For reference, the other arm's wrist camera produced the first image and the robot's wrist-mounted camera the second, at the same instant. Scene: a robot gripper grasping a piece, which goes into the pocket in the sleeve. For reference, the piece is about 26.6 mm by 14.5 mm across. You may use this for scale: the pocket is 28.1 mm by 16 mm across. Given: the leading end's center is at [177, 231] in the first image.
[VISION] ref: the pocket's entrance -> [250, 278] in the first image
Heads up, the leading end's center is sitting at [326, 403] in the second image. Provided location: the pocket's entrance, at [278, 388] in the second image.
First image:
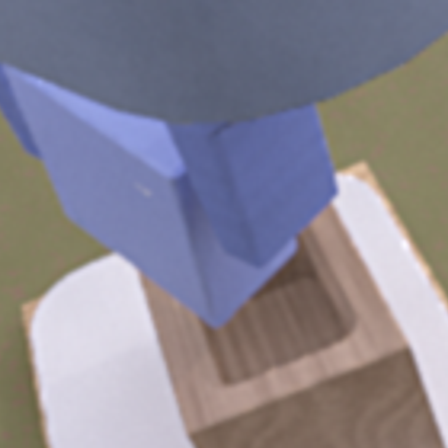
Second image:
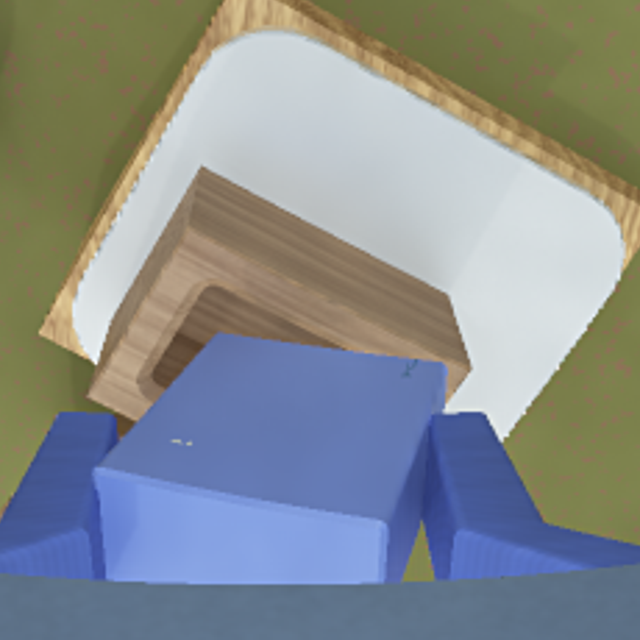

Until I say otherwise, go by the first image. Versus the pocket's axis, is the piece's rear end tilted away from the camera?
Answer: No
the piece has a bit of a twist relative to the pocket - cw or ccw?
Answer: ccw
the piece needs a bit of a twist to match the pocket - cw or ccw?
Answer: cw
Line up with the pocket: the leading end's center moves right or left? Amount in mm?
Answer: 6 mm right
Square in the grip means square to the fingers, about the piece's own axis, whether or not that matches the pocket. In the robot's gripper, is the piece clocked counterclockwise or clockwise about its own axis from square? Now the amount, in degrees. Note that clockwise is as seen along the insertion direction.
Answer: 1° clockwise
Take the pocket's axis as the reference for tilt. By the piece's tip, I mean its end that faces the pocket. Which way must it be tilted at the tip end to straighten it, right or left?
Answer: right
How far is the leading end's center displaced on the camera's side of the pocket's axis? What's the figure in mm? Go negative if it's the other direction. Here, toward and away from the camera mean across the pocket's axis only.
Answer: -3
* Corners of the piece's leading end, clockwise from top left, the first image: [69, 214], [142, 145], [293, 248], [217, 326]
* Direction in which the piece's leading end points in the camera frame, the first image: [0.24, 0.56, 0.79]
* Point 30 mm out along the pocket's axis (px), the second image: [277, 544]
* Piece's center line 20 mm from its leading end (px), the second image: [272, 497]
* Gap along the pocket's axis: 9 mm
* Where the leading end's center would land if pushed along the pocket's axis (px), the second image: [323, 362]
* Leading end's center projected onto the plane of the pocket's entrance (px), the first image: [201, 281]
